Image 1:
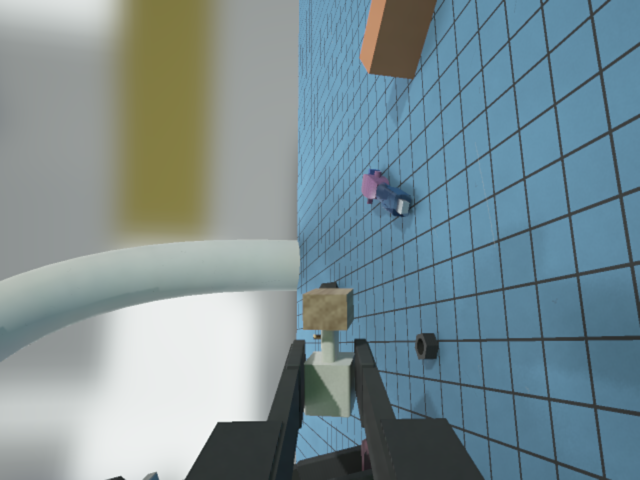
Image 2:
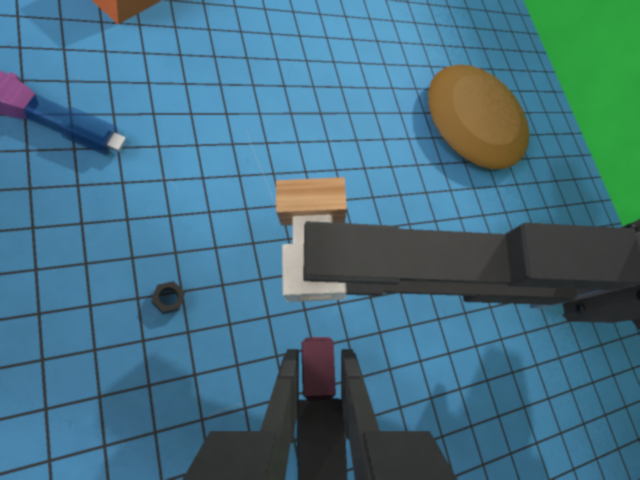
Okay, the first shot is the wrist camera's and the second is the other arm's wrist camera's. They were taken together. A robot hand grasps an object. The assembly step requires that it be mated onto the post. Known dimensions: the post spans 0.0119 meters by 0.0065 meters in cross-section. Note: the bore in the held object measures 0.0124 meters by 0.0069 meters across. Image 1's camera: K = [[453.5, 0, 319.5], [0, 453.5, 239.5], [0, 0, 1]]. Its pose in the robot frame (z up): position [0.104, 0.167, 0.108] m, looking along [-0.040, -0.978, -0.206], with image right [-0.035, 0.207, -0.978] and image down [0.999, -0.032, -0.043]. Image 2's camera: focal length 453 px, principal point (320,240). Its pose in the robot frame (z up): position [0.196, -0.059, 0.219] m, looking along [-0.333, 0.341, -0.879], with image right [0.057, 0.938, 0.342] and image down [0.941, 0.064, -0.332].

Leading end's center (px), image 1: (331,406)
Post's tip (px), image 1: (371,442)
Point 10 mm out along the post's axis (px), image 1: (370,416)
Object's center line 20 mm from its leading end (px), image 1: (330,353)
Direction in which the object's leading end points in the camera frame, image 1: [0.01, 1.00, -0.03]
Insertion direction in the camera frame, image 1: [0.02, 1.00, -0.03]
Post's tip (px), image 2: (317,337)
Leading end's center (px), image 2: (315,297)
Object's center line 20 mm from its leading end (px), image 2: (313,245)
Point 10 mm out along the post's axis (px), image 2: (316,311)
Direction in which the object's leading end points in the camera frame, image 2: [0.04, 0.96, -0.29]
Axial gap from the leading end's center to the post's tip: 13.2 mm
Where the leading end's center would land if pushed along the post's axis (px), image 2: (316,334)
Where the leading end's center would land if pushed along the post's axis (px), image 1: (332,441)

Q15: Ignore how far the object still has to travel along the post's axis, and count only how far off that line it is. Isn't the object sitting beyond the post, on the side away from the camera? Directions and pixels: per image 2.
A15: No

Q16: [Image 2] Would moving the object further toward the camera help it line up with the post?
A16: No

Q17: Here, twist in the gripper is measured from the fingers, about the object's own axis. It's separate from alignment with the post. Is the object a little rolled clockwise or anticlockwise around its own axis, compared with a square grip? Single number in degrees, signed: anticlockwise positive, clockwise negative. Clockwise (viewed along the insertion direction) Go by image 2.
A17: -9

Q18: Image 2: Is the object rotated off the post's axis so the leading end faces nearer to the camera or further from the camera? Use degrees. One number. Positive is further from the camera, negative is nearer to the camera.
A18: 0

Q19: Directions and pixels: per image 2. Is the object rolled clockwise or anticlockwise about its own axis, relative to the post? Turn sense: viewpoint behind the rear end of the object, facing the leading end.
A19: Clockwise

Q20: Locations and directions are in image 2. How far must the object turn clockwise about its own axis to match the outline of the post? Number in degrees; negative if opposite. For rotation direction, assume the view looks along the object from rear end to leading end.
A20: -9

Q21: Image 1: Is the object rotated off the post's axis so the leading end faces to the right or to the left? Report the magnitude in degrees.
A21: 0°

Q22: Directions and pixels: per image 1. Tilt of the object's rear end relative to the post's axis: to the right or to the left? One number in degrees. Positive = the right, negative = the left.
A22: 0
